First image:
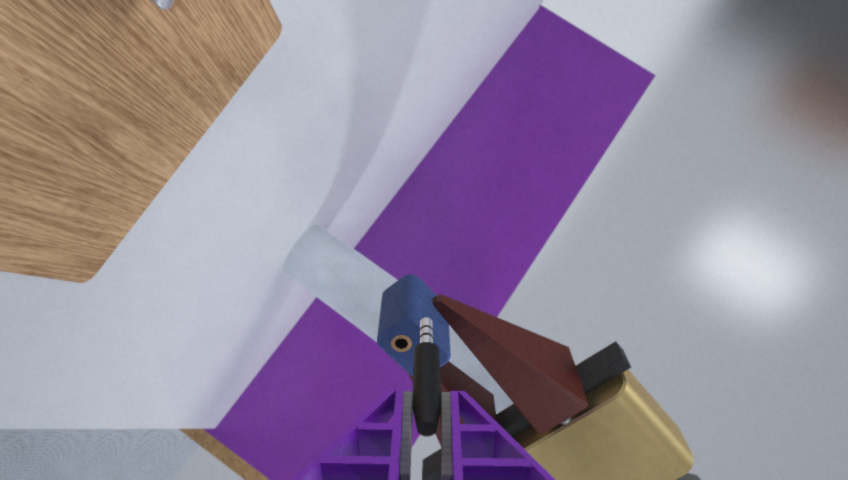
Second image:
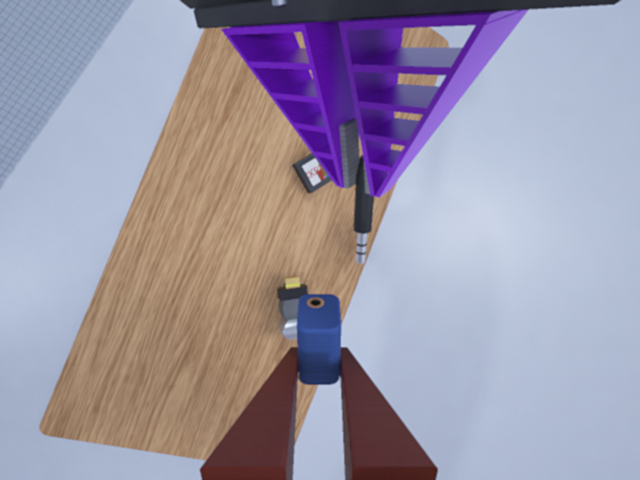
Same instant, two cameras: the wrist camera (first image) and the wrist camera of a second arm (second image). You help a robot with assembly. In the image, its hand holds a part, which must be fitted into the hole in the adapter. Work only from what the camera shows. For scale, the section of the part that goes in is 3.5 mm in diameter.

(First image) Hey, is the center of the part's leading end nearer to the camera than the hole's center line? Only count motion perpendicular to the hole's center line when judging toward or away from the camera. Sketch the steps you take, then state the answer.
The first image: tip at (426, 321), hole at (401, 343)
The second image: tip at (360, 262), hole at (315, 302)
Let g be the gap along the axis, d the offset away from the first image's camera, and s the offset to the right in the first image
s ≈ 7.2 mm
In the first image it looks -6.5 mm out along the axis: 0.6 g + 0.8 d - 0.02 s = -6.5
In the second image it looks 15.4 mm out along the axis: 0.8 g - 0.44 d - 0.41 s = 15.4
Solving: g = 13.1 mm, d = -17.8 mm
Answer: yes

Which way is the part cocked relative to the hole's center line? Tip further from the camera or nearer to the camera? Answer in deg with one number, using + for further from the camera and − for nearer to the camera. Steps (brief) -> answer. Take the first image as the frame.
If it were straight, the part would be seen about 35° from end-on
It's seen about 35° from end-on
Its rear end leans 35 - 35 = 0°
Answer: 0

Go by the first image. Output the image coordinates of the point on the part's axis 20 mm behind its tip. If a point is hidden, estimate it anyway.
(426, 367)

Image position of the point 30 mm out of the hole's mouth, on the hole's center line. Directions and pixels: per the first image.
(397, 410)

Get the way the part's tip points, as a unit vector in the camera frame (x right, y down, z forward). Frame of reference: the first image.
[0.00, -0.46, 0.89]

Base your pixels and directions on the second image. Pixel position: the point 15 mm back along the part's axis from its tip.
(362, 227)

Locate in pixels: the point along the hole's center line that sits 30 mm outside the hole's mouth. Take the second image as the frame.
(315, 232)

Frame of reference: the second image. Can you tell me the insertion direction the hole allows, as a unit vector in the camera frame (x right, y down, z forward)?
[0.00, 0.88, 0.47]

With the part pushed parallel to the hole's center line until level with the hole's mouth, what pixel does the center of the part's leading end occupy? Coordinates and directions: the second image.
(358, 290)

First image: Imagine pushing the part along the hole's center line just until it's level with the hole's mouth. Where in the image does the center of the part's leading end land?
(426, 296)
